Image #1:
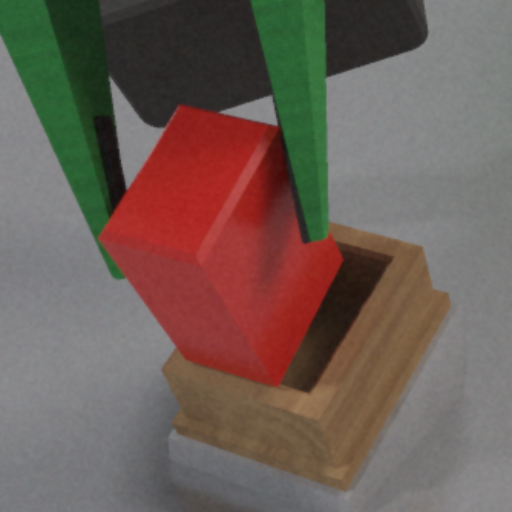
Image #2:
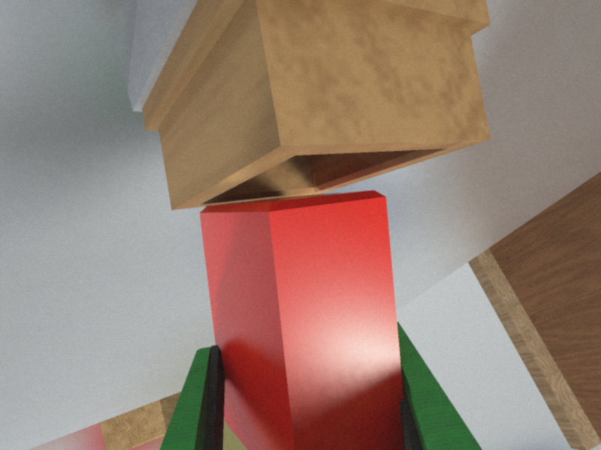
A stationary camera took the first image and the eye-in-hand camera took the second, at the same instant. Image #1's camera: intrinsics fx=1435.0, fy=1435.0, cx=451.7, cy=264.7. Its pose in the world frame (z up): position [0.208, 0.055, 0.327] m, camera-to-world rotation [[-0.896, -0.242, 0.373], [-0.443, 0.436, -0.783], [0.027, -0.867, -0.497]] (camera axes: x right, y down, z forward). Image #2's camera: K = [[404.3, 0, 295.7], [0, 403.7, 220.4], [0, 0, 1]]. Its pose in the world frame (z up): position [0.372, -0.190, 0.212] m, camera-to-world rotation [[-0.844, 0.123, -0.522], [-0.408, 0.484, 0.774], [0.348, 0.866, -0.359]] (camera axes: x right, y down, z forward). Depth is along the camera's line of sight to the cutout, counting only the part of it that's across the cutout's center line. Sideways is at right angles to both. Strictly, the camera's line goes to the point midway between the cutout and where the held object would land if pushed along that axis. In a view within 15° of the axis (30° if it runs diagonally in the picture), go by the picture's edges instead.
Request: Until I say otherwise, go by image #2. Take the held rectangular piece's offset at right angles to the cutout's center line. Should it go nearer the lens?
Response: Yes
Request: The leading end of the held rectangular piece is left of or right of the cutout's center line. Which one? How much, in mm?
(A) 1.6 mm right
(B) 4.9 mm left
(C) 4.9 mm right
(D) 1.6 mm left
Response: B
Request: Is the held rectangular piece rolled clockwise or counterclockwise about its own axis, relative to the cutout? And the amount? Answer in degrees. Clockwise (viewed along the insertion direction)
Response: counterclockwise, 1°
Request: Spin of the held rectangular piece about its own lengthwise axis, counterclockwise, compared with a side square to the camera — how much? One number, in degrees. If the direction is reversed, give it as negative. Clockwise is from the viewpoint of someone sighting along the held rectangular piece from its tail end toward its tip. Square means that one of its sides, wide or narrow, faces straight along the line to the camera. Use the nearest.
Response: -29
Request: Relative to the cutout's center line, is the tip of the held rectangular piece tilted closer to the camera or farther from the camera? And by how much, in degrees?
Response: closer, 7°
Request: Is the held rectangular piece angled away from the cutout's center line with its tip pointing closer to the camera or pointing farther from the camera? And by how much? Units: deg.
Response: closer, 7°
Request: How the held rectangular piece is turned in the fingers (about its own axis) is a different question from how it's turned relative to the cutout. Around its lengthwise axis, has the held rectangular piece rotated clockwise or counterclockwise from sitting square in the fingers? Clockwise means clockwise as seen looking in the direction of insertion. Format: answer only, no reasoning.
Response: clockwise
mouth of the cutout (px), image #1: (294, 306)
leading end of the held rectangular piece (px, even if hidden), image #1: (267, 312)
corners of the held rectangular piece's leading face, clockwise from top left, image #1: (257, 245), (336, 266), (276, 383), (195, 359)
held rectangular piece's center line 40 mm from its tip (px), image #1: (195, 190)
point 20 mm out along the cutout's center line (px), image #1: (269, 238)
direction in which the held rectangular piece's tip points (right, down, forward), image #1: [0.19, 0.54, 0.82]
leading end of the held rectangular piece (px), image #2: (282, 198)
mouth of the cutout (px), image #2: (308, 179)
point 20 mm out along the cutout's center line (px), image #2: (329, 300)
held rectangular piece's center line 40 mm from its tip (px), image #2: (305, 423)
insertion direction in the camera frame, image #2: [-0.17, -0.98, 0.04]
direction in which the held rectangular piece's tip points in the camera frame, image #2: [-0.10, -0.99, -0.08]
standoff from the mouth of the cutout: 2.1 mm
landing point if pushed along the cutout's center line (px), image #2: (280, 186)
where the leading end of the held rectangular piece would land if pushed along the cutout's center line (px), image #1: (269, 319)
